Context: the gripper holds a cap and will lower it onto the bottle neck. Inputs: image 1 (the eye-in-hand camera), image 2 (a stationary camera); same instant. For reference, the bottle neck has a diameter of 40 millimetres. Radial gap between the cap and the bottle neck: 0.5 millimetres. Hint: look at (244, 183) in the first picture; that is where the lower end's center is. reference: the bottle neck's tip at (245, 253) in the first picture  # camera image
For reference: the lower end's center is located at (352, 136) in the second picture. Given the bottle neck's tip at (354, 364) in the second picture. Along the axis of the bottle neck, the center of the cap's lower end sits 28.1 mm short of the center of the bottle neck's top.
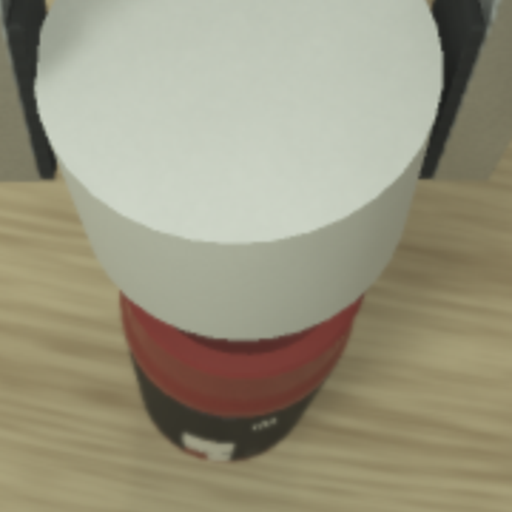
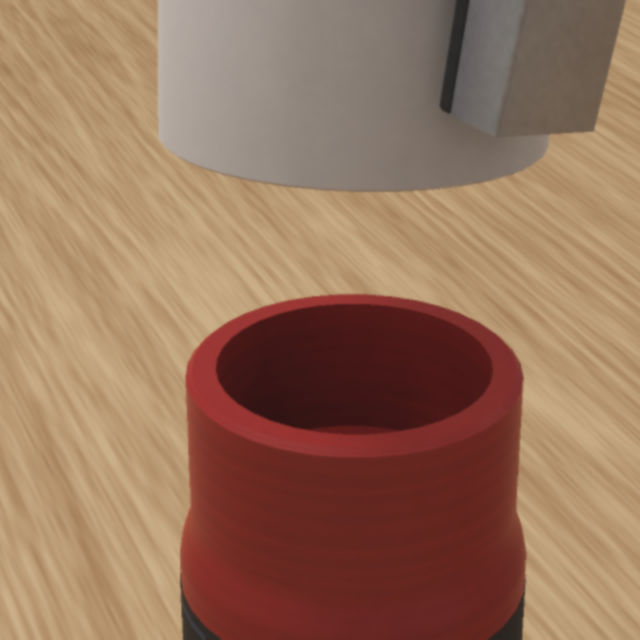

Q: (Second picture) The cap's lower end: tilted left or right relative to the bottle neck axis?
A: left
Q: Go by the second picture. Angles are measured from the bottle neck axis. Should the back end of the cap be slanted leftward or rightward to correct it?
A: It should be slanted leftward.
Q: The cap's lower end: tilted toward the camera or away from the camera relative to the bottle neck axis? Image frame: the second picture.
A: toward
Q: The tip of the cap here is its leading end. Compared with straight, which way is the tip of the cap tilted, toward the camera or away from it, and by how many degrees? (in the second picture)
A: Toward the camera, 6°
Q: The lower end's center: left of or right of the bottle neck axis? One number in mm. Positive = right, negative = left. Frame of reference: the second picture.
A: -0.4
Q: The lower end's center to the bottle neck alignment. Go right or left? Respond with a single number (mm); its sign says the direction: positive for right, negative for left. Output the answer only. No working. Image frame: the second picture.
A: +0.4
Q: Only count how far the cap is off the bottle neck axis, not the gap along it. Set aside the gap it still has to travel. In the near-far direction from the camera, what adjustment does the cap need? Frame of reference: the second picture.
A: Move it nearer the camera.
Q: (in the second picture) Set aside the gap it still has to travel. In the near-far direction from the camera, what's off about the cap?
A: It's too far from the camera.
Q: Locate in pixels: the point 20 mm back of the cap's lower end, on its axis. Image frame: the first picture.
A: (240, 105)
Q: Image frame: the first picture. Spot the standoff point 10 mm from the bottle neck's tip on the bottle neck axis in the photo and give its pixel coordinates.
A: (248, 232)
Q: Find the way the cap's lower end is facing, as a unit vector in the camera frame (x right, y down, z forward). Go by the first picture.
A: [0.06, 0.43, 0.90]
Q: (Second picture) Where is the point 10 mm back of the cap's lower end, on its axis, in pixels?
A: (355, 48)
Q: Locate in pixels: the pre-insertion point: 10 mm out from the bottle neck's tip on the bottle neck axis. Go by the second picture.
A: (354, 288)
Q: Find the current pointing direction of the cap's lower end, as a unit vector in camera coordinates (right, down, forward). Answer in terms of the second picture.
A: [-0.02, 0.93, 0.36]
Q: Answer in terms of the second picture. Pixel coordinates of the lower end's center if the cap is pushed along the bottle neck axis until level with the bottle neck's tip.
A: (351, 358)
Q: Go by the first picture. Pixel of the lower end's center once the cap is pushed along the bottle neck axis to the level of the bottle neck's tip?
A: (235, 249)
